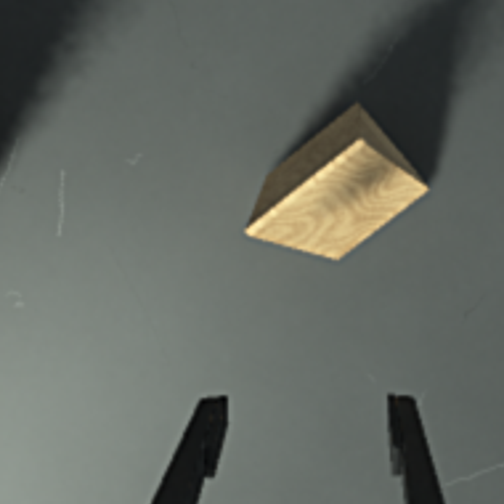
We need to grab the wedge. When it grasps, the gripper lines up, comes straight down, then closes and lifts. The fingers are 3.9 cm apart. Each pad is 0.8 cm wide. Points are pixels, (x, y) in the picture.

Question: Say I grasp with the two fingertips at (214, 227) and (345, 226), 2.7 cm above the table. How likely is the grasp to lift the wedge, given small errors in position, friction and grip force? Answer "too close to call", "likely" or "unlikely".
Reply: unlikely
